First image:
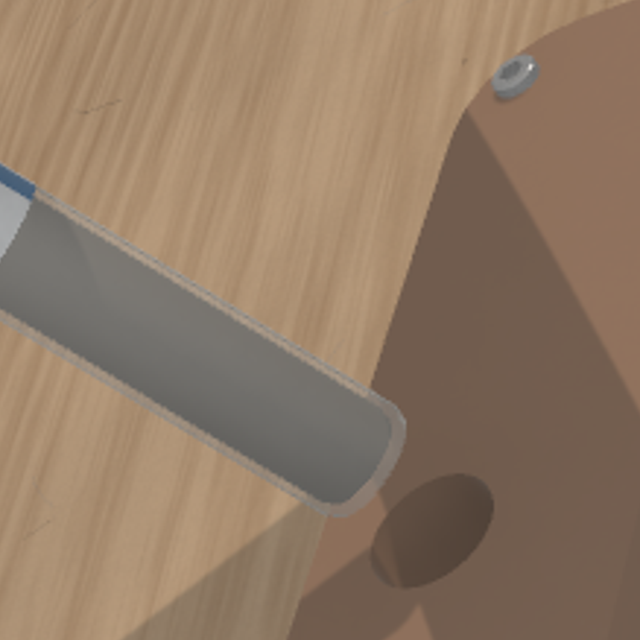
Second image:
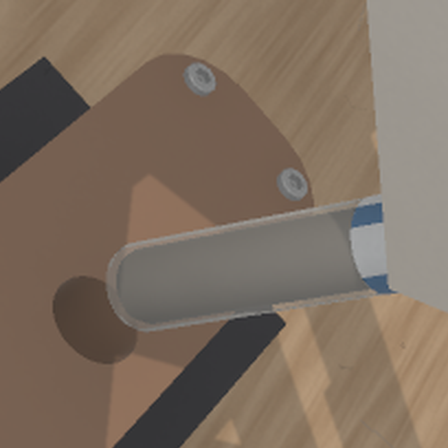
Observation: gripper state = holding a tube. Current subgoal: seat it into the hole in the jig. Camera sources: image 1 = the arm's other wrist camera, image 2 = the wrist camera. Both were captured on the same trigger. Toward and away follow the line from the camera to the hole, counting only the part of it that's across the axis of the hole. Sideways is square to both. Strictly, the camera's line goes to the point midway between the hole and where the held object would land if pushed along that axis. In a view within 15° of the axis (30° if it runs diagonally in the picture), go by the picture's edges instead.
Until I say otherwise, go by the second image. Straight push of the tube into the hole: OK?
Not yet. Swing the tube's rear end 21 deg toward the top of the picture, pivoting on its tip. Then guide it straight in.
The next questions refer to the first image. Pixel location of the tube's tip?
(370, 466)
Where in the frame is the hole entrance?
(430, 530)
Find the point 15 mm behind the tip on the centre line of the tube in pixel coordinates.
(197, 362)
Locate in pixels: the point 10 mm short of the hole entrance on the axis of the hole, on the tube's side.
(353, 449)
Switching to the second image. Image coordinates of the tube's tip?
(134, 288)
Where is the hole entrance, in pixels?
(96, 319)
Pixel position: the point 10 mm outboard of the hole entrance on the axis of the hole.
(145, 279)
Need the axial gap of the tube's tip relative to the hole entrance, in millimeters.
7.9
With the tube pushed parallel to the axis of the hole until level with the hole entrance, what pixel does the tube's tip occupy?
(96, 320)
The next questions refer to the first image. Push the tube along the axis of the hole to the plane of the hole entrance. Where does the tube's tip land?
(430, 530)
